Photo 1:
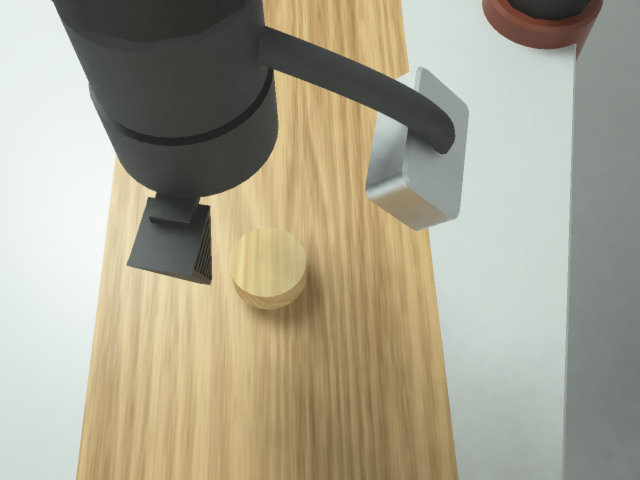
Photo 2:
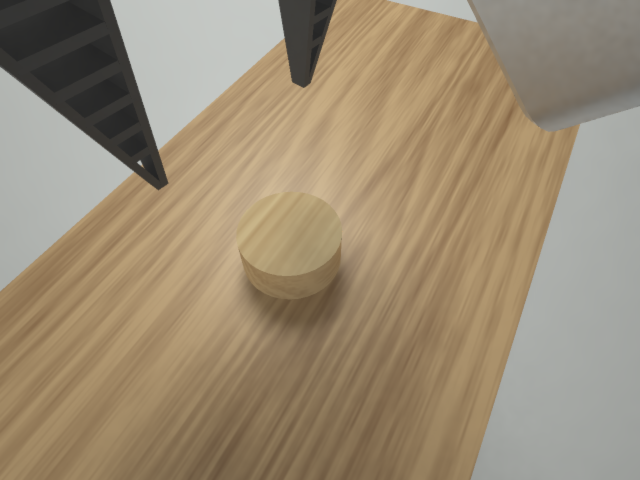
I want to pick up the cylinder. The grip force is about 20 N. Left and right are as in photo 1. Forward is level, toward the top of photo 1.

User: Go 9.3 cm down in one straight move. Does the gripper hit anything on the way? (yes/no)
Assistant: yes
